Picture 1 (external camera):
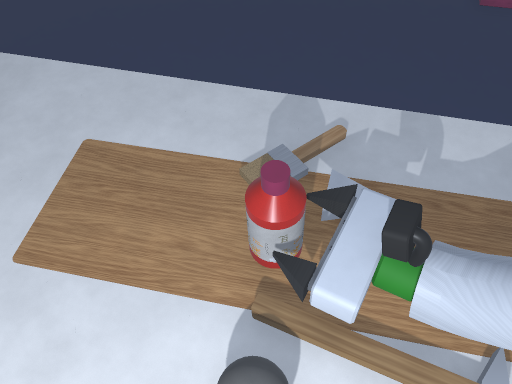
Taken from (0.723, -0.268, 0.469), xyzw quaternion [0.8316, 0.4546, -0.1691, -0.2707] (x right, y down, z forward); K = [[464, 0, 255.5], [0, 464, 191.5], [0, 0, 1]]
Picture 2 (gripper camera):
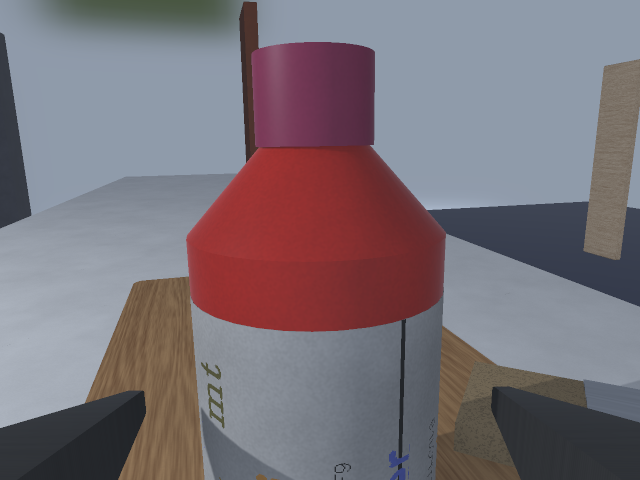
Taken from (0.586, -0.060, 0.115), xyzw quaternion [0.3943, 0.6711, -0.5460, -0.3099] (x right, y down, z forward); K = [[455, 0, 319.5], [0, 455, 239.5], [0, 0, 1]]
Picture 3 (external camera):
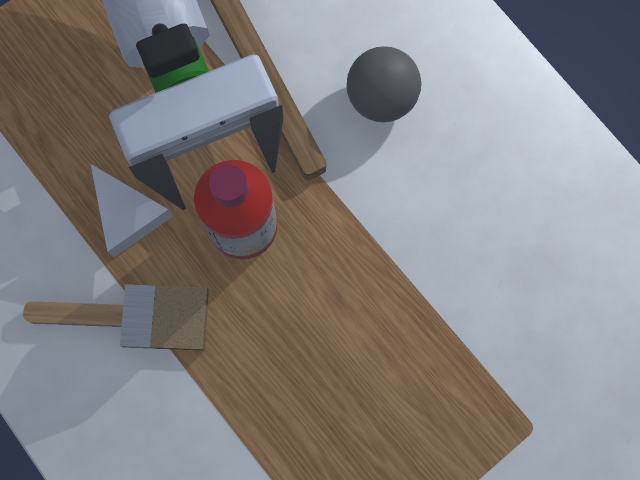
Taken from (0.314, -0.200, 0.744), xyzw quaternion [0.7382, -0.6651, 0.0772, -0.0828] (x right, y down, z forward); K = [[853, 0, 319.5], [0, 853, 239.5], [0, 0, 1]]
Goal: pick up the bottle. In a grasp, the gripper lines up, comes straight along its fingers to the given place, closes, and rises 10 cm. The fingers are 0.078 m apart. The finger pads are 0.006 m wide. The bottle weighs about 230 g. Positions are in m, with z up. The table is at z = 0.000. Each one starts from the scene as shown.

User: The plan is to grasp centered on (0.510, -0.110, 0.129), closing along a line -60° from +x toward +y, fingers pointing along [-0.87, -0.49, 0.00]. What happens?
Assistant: The fingers miss it, and close on air.

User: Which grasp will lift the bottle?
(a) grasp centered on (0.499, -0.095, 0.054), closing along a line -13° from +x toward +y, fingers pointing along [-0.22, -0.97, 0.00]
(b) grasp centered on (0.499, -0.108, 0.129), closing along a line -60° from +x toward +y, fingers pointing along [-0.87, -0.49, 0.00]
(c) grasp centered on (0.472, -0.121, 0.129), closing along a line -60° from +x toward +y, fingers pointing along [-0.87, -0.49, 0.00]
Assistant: (c)

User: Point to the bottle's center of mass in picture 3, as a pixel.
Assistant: (237, 209)

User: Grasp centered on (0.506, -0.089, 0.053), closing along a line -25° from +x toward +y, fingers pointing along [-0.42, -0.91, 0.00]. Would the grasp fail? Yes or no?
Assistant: Yes

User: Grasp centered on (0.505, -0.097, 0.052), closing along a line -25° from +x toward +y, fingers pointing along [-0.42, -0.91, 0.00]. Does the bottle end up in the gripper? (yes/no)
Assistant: no
